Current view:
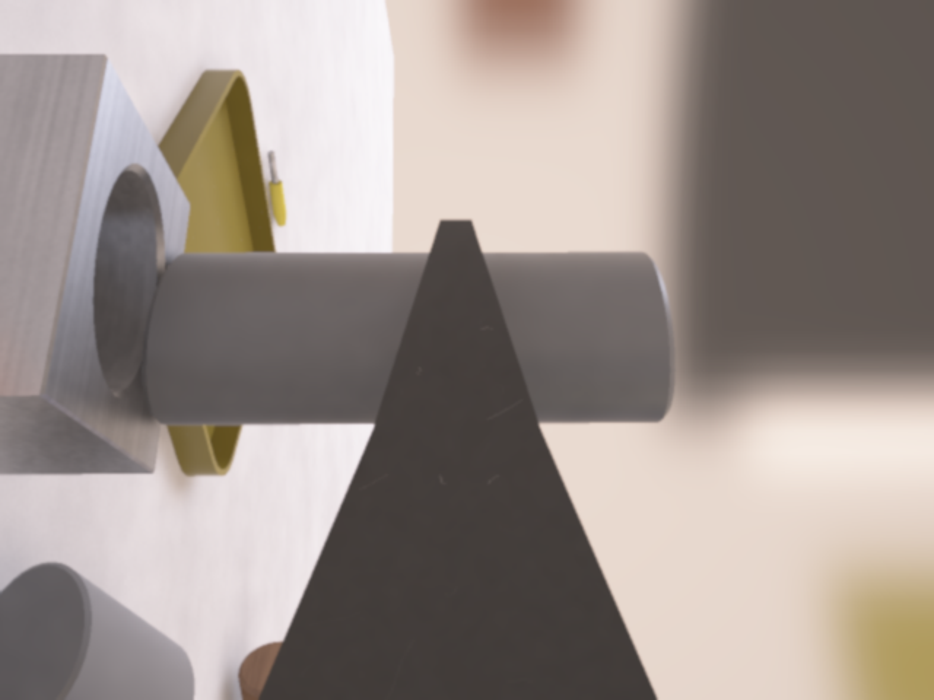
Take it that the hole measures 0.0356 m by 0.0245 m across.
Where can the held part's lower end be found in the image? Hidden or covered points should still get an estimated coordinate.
(172, 335)

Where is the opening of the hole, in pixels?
(133, 278)

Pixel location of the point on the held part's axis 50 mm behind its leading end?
(461, 334)

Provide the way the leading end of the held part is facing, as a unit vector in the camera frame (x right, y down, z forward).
[-1.00, 0.00, -0.01]

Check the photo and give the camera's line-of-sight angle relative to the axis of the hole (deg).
69 deg

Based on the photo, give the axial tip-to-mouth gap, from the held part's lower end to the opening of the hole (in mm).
0.1 mm

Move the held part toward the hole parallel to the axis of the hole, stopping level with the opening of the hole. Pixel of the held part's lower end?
(171, 335)

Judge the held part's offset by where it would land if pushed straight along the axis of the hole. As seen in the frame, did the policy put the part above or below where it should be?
Below

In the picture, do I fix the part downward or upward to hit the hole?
Fix it upward in the picture.

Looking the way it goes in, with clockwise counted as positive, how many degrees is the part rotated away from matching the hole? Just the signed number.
+25

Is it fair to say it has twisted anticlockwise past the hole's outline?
No

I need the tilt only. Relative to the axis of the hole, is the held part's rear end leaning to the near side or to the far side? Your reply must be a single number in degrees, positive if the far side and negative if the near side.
0

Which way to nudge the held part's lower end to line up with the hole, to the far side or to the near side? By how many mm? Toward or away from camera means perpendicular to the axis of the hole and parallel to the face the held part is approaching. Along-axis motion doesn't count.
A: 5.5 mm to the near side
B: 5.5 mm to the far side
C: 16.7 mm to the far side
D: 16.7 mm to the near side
D

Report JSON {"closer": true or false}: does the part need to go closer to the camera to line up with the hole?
{"closer": true}
